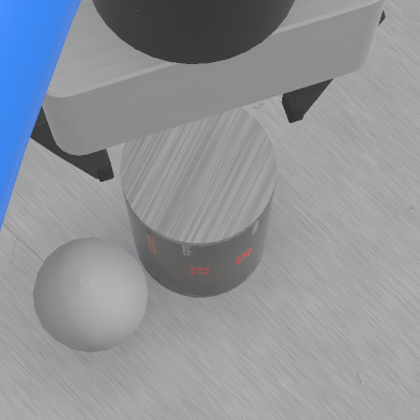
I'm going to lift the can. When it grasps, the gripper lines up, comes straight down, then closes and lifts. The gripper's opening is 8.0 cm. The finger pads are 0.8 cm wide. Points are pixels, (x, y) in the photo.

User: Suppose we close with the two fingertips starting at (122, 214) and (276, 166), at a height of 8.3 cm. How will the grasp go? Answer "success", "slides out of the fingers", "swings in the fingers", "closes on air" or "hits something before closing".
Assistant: success
